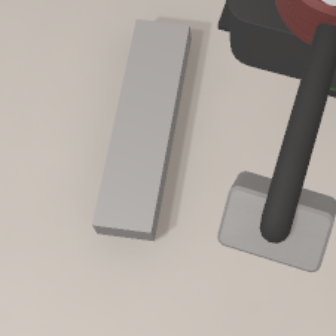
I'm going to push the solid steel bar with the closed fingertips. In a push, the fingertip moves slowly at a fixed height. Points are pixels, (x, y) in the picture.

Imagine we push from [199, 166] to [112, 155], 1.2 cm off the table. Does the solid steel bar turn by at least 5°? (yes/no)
yes

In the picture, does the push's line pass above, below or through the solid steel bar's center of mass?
Below it

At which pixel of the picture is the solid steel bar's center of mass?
[145, 126]

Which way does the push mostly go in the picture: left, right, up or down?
left
